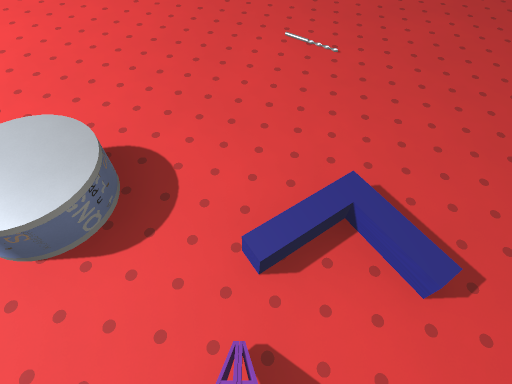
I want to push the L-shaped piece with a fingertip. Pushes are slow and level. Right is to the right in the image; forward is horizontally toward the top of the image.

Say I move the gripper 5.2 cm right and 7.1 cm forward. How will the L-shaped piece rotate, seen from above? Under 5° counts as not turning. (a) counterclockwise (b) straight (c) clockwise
c

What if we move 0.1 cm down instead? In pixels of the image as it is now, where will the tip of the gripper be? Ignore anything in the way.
(239, 346)

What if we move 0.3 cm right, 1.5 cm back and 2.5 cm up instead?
(244, 380)
